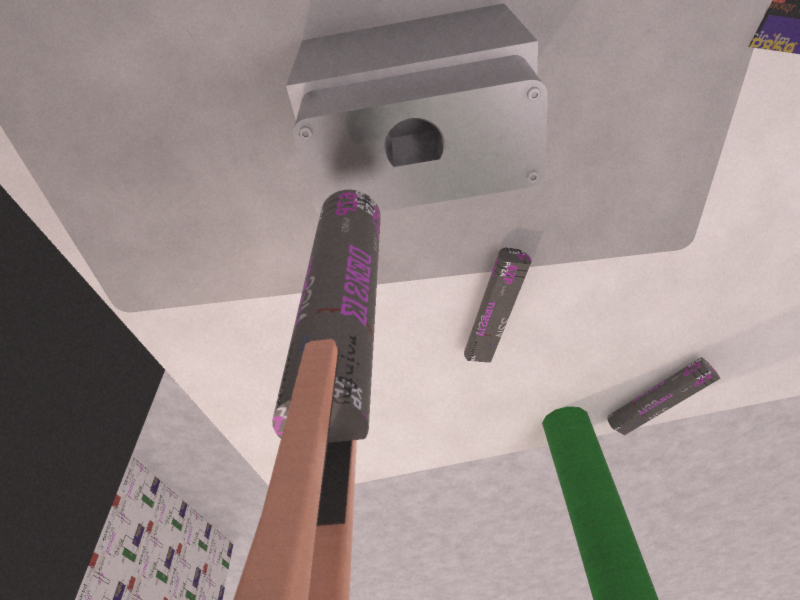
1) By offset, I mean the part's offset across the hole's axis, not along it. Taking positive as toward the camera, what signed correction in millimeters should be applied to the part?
+17.0 mm

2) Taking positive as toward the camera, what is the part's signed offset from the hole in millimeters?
-17.0 mm

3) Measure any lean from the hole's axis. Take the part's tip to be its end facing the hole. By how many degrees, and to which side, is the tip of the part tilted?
2.5° to the right

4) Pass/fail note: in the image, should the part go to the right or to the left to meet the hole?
To the right

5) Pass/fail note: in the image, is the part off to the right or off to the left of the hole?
Off to the left
